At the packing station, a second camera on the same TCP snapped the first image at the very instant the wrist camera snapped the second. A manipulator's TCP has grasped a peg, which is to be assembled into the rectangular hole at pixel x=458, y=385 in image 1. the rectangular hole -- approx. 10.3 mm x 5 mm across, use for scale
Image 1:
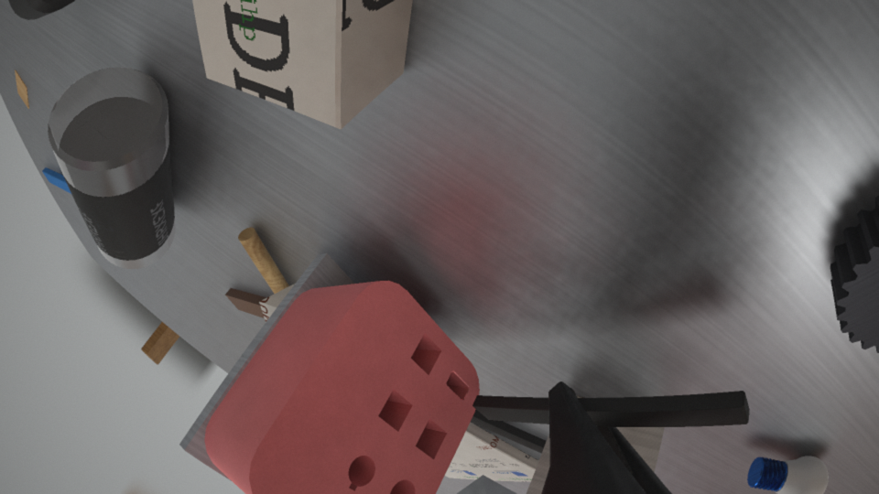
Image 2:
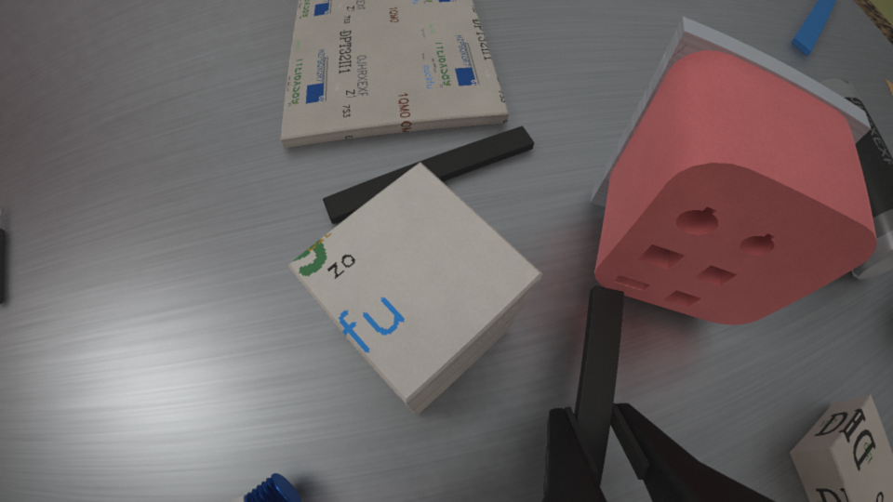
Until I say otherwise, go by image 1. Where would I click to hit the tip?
x=482, y=407
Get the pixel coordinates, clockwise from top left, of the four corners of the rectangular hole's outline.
x=452, y=370, x=469, y=387, x=463, y=400, x=446, y=384
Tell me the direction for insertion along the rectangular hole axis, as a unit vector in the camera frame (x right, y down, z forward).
[-0.72, 0.13, 0.68]
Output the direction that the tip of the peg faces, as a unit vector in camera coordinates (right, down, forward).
[-0.67, 0.20, 0.72]
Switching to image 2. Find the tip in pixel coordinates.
x=607, y=290
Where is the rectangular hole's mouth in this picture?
x=631, y=283
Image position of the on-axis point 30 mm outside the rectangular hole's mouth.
x=614, y=381
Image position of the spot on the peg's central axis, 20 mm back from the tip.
x=600, y=358
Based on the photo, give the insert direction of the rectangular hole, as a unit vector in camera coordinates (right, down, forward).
[0.31, -0.87, 0.40]
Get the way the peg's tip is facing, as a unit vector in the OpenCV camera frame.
[0.21, -0.89, 0.40]
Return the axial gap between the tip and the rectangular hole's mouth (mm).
5.7 mm
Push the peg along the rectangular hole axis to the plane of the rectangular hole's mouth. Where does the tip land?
x=610, y=272
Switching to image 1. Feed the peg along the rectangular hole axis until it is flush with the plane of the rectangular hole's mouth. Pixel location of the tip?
x=468, y=405
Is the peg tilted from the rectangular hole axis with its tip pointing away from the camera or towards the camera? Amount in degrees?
away, 5°
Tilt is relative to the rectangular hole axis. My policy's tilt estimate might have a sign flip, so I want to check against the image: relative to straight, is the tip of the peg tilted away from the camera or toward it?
The tip is tilted away from the camera.
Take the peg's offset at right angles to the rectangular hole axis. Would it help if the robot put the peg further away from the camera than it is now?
No
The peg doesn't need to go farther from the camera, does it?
No, it doesn't.
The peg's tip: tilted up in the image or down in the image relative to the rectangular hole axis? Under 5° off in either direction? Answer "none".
none
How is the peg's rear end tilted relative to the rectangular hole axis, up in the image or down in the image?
up
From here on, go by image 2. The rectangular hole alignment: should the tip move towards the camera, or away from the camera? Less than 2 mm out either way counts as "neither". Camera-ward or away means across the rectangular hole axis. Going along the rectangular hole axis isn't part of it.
away
